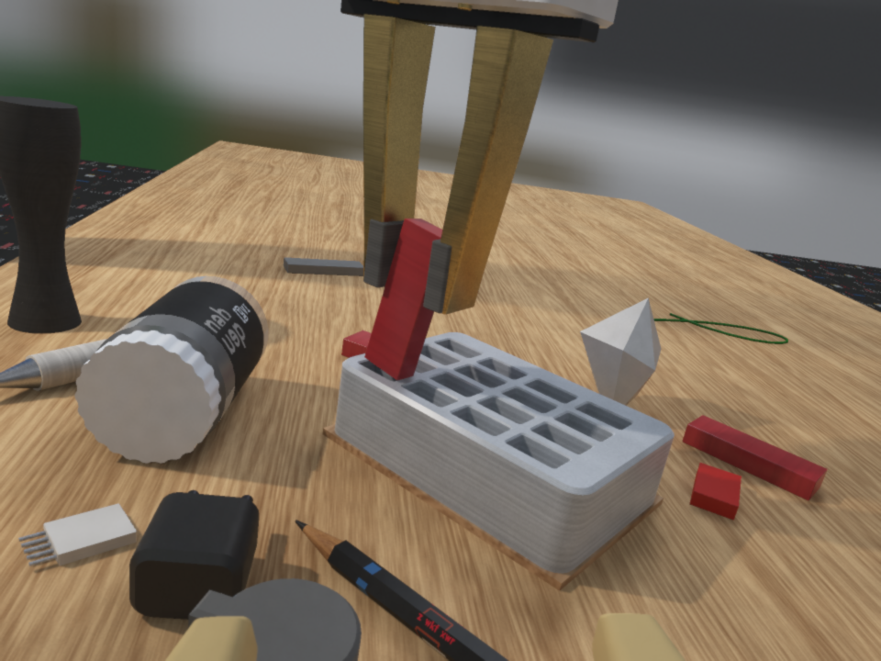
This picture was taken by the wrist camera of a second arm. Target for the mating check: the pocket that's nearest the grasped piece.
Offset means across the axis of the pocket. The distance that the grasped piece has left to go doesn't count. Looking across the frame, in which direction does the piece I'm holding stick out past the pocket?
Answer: To the right.
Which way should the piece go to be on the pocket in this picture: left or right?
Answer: left
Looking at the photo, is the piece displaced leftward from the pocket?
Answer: No
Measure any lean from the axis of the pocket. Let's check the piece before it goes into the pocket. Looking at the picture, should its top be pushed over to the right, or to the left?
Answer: Left
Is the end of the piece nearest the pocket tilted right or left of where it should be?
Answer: left
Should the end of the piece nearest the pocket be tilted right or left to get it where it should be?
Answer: right
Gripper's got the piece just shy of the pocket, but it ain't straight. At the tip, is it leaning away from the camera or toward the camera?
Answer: Away
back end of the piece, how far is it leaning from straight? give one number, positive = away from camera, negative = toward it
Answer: -3°
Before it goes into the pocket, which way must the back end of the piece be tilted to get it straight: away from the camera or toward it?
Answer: The back end must be tilted 3° away from the camera.
